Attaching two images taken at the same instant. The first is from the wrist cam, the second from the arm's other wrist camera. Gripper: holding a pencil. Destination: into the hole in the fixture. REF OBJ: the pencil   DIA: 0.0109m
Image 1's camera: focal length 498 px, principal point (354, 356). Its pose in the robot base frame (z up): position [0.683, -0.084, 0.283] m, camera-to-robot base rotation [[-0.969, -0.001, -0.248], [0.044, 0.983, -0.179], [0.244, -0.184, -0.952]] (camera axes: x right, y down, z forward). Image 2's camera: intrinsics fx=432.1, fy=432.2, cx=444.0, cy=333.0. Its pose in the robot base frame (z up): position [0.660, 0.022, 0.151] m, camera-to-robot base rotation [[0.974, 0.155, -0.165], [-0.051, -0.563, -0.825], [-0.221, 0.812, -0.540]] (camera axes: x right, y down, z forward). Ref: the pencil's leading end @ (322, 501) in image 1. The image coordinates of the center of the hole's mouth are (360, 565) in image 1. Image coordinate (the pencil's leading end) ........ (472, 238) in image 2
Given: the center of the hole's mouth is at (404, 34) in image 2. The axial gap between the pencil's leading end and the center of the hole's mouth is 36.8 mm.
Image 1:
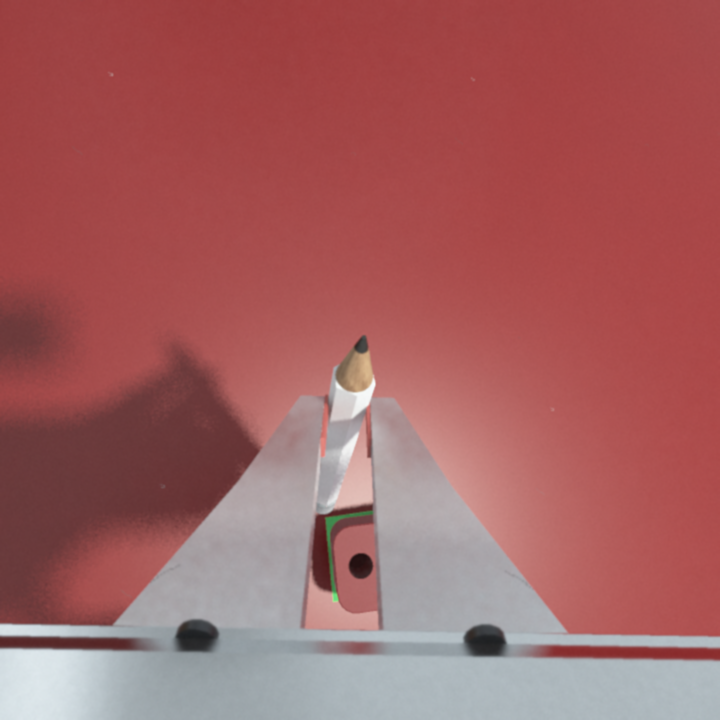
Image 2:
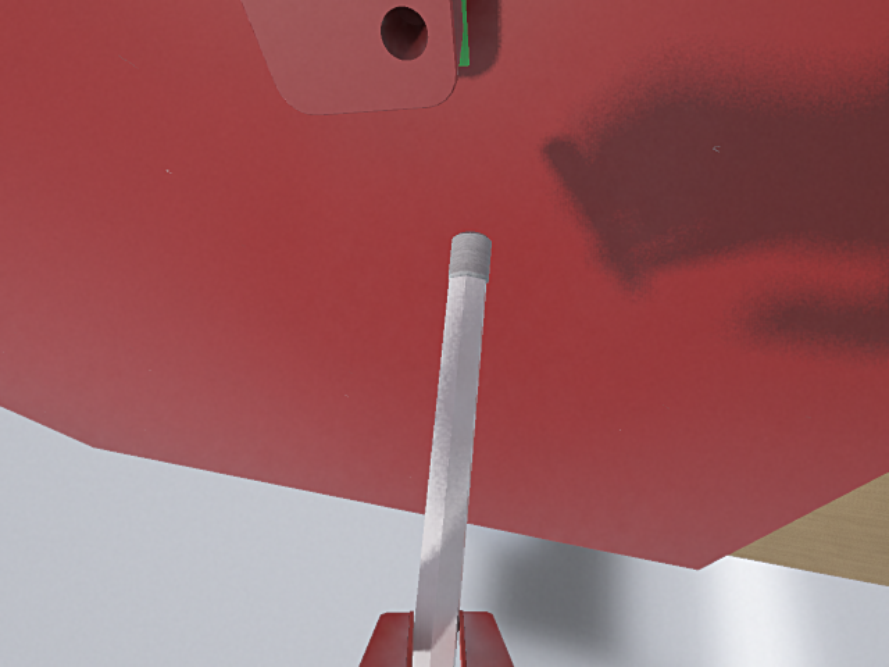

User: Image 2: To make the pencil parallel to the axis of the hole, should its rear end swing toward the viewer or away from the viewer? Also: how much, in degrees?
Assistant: Toward, 21.6 deg

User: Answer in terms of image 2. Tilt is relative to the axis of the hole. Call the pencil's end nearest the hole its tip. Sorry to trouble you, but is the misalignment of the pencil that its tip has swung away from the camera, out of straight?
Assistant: No

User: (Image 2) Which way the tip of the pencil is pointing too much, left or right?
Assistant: It points too much to the left.

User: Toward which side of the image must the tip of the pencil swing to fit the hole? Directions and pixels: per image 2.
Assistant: Right

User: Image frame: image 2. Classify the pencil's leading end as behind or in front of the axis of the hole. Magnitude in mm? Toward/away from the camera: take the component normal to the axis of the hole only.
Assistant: Behind, 31 mm
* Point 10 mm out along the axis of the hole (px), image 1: (363, 570)
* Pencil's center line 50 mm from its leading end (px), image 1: (332, 461)
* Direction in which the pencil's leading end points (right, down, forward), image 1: [-0.12, 0.52, 0.84]
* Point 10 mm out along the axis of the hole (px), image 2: (399, 52)
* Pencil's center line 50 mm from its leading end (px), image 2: (455, 424)
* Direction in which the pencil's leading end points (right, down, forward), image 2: [0.10, -0.97, 0.22]
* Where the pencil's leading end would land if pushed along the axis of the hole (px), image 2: (476, 159)
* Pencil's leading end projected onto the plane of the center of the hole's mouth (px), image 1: (319, 493)

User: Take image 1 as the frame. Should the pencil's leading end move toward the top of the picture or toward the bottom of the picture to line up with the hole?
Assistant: Down

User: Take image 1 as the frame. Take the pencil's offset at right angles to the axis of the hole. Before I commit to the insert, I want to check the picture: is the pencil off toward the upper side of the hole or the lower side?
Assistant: It's off toward the upper side in the picture.
